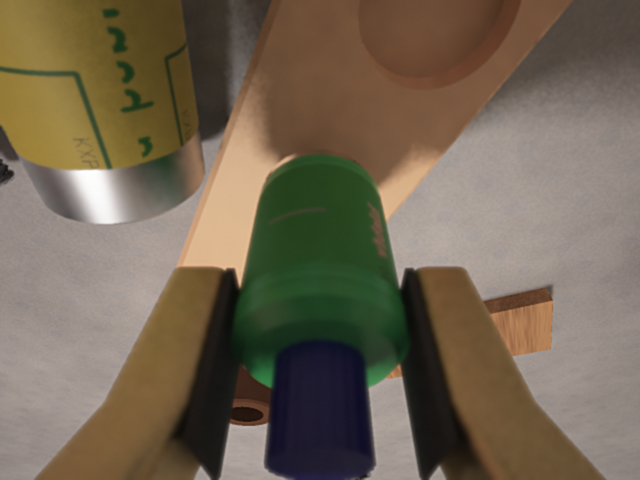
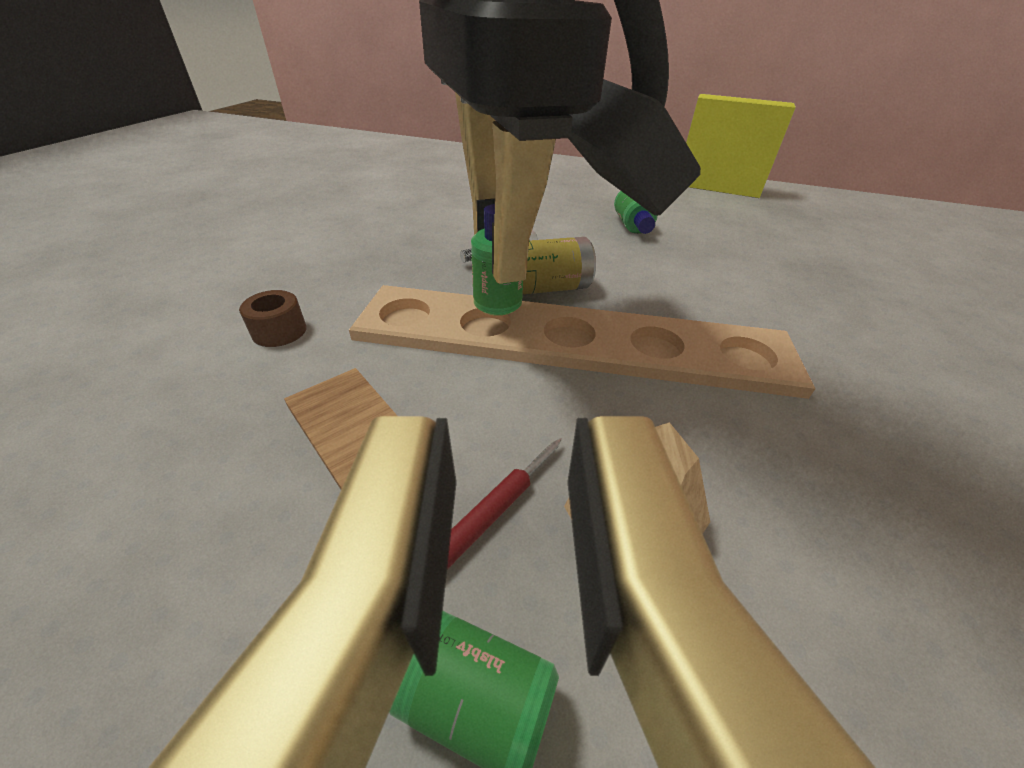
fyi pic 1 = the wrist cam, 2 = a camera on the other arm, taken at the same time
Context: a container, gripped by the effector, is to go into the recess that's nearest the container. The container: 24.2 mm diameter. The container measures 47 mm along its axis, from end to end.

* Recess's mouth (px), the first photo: (318,199)
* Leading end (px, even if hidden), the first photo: (319,201)
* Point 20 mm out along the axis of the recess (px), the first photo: (317,261)
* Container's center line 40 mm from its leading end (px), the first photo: (319,399)
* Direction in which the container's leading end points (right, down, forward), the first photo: [0.00, -0.68, 0.73]
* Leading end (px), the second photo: (497,304)
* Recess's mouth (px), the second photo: (485,321)
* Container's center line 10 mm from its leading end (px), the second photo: (497,286)
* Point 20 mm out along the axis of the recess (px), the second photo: (484,286)
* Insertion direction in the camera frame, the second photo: [-0.03, 0.74, 0.68]
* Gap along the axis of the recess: 9.4 mm
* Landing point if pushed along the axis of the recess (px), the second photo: (497,319)
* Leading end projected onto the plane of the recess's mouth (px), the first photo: (319,176)

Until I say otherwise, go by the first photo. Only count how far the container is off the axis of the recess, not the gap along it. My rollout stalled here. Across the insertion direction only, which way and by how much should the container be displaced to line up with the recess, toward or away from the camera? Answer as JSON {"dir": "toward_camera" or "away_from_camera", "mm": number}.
{"dir": "away_from_camera", "mm": 6.4}

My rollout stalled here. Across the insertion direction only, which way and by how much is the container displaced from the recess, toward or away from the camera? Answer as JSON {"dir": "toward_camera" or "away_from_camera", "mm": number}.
{"dir": "toward_camera", "mm": 6.4}

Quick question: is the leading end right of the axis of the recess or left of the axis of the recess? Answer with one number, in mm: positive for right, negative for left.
0.4

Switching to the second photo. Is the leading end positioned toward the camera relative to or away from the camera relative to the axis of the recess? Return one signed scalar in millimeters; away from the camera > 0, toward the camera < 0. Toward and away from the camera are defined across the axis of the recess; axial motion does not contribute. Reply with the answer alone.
1.3
